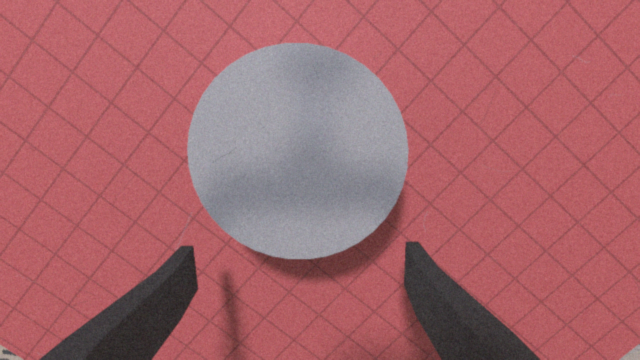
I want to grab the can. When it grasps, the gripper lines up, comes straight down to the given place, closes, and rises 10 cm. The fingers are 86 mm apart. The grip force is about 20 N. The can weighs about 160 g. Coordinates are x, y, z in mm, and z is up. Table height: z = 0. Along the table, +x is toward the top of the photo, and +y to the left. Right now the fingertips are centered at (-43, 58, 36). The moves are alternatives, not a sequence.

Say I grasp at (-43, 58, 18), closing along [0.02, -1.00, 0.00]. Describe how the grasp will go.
It slips out as the fingers close.

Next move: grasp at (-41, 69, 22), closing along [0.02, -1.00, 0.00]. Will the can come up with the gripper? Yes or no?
No

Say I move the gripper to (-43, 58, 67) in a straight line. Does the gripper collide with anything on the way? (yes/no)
no

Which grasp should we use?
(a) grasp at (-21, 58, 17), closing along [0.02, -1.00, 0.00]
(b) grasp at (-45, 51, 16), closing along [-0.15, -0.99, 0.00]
(a)
